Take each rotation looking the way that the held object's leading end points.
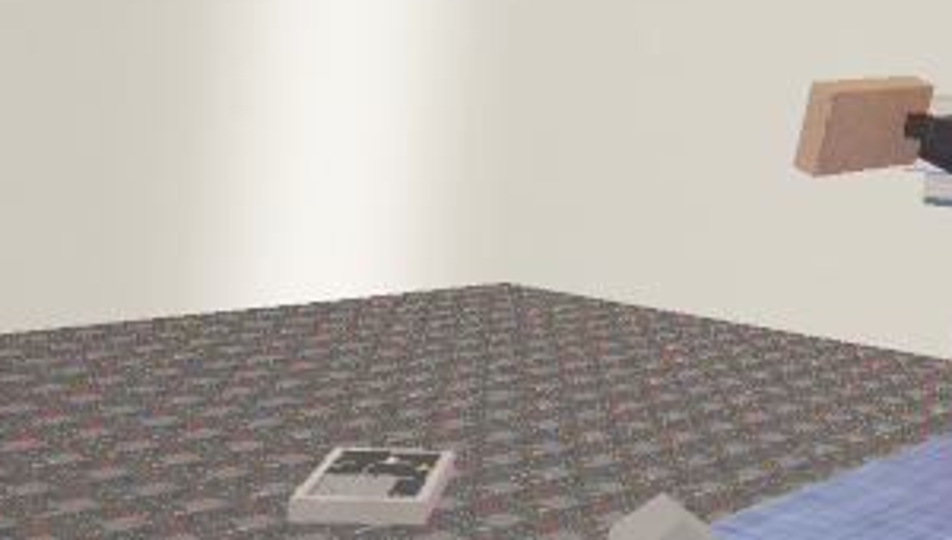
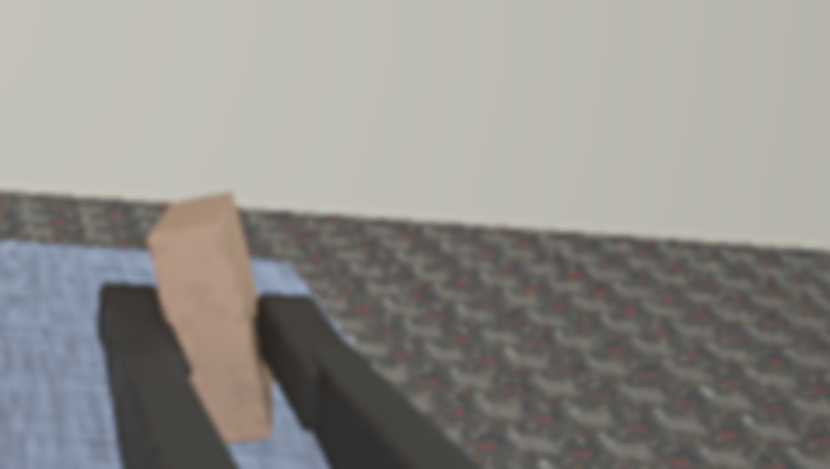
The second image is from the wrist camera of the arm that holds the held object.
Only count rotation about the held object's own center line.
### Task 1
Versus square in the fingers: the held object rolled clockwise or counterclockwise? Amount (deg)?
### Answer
Counterclockwise, 16.2°

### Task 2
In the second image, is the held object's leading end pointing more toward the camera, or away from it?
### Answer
Away

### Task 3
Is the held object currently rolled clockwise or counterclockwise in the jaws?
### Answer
Counterclockwise
